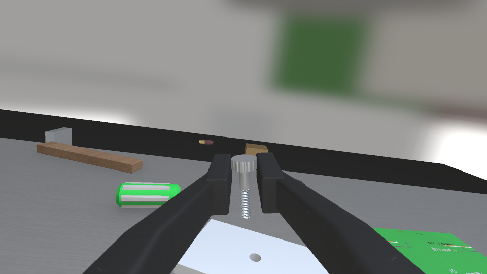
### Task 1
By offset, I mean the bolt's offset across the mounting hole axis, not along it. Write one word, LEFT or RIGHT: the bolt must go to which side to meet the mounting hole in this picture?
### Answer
RIGHT
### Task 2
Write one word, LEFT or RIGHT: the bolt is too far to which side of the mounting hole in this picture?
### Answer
LEFT
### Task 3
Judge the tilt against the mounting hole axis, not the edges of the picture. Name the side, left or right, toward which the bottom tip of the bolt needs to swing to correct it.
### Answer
left
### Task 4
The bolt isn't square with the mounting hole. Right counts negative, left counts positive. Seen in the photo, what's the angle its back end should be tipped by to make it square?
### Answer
-9°
